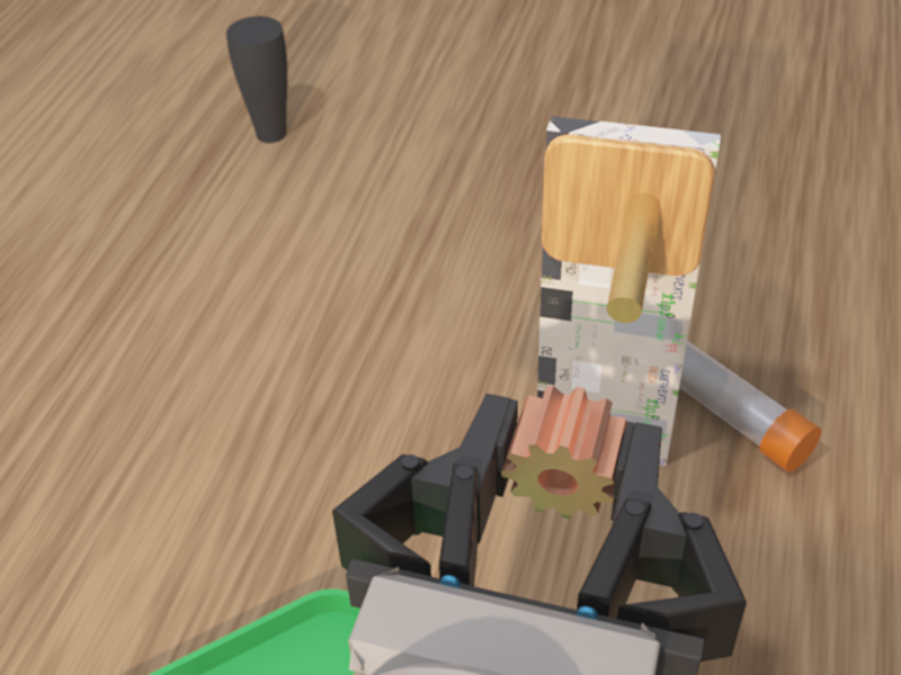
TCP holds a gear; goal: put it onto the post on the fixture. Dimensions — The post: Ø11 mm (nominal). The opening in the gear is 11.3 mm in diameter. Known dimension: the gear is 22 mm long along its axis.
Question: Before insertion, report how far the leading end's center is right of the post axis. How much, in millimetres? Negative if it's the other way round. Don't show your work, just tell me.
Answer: -7.8
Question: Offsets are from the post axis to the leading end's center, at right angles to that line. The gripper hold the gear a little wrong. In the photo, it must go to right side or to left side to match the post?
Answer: Right side
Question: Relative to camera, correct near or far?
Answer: Near
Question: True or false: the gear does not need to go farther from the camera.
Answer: True
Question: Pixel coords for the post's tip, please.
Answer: (624, 310)
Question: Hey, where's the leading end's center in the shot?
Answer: (574, 423)
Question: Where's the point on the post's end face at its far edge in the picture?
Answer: (621, 322)
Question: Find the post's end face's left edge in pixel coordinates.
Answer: (606, 306)
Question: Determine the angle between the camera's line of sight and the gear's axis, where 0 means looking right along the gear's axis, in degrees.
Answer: 50
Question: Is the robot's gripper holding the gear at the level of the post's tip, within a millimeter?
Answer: no
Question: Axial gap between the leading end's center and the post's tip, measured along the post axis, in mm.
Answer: 47.0 mm
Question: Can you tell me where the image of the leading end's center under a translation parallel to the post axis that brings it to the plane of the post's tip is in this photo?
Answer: (597, 312)
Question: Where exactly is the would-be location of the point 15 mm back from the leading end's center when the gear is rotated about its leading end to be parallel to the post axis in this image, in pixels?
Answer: (565, 463)
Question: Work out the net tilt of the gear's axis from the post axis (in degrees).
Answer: 3
